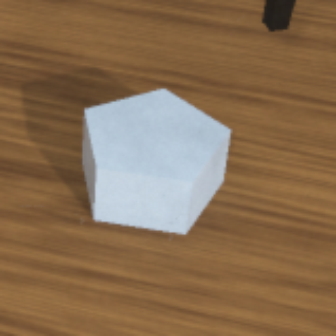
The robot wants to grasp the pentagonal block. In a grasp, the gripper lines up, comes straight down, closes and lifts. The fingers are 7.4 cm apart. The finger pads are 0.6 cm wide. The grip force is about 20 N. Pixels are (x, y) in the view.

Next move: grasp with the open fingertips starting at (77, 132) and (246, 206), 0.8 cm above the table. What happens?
It's held firmly, and lifts cleanly.
